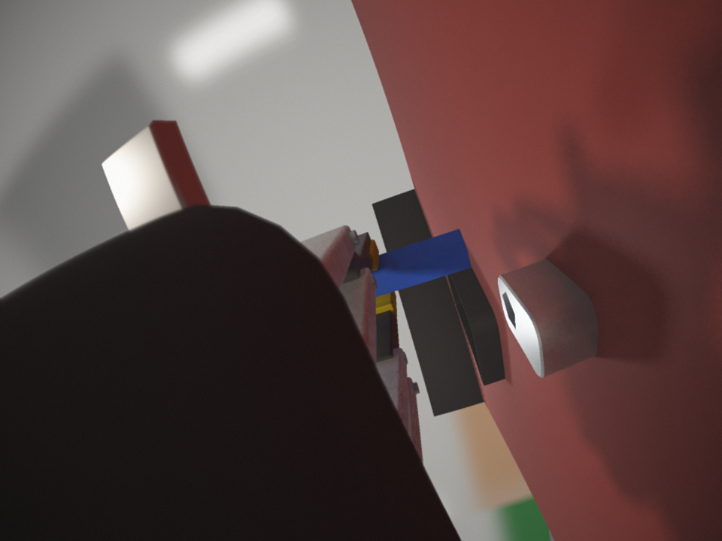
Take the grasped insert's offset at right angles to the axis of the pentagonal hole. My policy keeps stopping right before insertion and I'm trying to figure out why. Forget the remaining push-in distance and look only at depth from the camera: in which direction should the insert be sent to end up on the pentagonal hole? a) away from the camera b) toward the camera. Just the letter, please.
a
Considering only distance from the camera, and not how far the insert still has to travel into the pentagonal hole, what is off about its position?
It is too close to the camera
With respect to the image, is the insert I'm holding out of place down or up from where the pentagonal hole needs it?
up
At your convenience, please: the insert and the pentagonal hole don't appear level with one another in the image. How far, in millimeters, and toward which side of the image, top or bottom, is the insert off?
Toward the top, 33.9 mm
